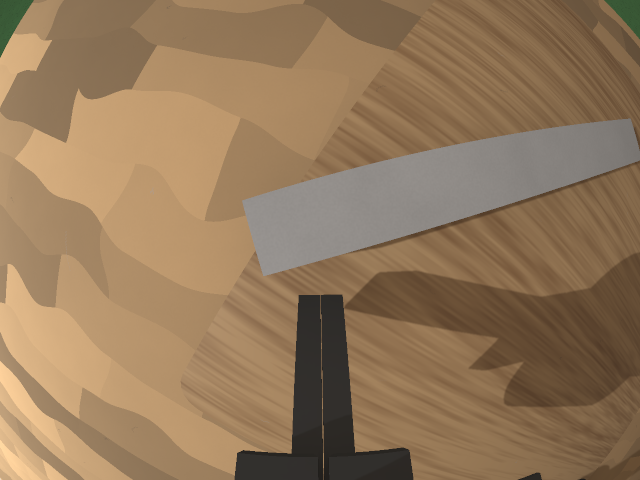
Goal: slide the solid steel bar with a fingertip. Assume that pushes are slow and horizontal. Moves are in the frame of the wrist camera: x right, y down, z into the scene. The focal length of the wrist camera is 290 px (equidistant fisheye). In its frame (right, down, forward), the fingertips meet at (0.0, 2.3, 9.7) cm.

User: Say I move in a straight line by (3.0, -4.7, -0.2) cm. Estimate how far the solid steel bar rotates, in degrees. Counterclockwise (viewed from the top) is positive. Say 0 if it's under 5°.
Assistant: -14
